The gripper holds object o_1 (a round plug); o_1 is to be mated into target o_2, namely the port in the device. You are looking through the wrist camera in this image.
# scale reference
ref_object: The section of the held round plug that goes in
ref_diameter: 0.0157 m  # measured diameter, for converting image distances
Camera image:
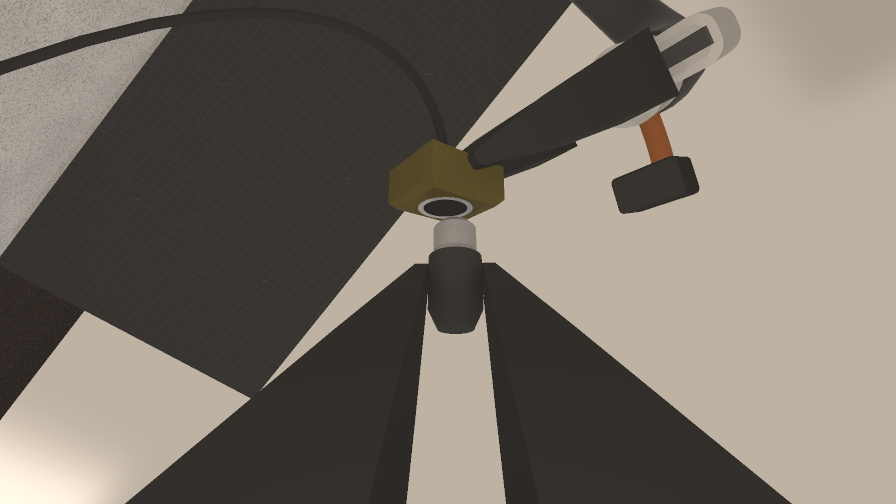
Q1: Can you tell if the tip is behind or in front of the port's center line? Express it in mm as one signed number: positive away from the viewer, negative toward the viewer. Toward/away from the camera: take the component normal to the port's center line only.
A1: 1.8

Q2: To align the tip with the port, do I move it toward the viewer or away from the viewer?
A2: Toward

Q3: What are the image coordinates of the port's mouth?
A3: (445, 208)

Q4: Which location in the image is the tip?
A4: (454, 223)

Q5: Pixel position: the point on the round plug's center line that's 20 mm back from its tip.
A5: (455, 273)

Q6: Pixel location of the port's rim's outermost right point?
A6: (467, 208)

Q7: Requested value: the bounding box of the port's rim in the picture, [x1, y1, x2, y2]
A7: [423, 199, 467, 216]

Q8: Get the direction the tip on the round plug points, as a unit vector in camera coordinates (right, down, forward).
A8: [0.00, -0.91, 0.42]

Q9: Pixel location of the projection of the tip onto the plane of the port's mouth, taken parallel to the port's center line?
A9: (454, 210)

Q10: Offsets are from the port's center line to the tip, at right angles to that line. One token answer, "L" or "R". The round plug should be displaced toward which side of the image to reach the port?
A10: L

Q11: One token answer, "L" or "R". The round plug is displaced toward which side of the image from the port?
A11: R

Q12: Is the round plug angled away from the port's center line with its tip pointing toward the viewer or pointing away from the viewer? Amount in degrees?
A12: 8° away

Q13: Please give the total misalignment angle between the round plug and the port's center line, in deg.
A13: 8
